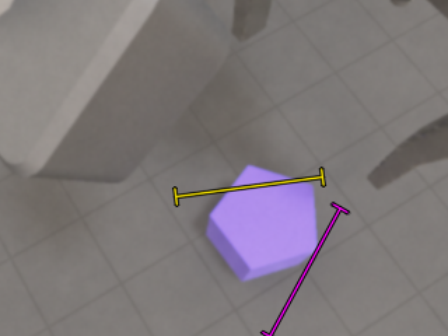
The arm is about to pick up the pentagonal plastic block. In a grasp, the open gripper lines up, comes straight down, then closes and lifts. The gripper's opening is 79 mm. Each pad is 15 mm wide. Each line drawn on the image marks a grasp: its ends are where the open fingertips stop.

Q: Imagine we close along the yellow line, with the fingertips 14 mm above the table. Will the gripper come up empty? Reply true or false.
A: true
